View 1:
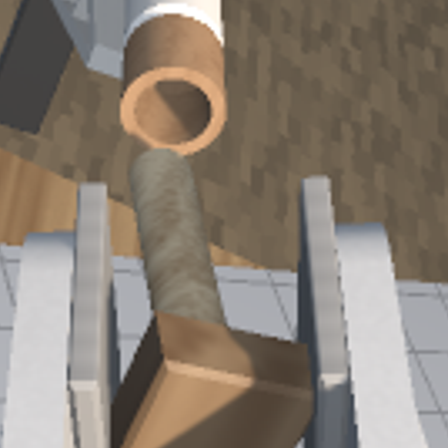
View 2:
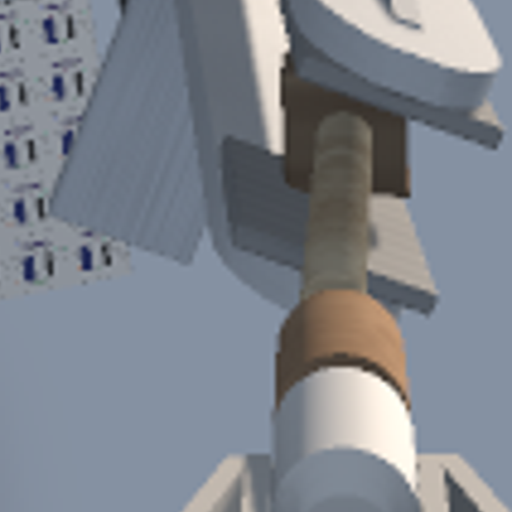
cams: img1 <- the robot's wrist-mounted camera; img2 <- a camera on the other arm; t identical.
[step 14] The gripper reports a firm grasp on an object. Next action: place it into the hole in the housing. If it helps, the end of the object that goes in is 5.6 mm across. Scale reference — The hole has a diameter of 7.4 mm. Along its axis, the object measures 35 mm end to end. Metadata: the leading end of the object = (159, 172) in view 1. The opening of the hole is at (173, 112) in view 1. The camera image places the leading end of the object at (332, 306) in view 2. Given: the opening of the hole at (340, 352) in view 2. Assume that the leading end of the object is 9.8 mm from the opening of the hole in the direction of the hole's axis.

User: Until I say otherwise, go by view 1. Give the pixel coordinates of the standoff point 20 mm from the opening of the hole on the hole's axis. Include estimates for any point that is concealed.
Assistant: (173, 241)
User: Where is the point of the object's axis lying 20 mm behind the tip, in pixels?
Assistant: (188, 314)
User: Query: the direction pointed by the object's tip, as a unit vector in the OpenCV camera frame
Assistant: [-0.14, -0.45, 0.88]
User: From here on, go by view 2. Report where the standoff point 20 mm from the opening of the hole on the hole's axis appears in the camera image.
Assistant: (337, 239)
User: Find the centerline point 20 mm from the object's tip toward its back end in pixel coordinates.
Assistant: (341, 183)
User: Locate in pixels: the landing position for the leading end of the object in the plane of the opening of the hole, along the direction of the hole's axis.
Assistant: (334, 366)
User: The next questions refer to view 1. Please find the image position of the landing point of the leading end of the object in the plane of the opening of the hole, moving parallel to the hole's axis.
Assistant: (160, 112)
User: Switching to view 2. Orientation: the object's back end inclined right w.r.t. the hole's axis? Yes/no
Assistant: Yes
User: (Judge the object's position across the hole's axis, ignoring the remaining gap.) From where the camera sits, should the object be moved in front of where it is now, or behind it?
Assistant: in front
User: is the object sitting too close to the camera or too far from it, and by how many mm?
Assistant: too far from the camera, 1 mm
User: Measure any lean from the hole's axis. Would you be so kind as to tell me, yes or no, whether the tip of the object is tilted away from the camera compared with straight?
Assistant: Yes
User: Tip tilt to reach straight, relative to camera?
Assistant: 6° toward the camera.
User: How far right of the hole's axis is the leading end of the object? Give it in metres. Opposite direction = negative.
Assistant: -0.001
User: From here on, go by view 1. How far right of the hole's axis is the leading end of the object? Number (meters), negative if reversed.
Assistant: -0.001
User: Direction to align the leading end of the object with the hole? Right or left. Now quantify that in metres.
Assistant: 0.001 m right
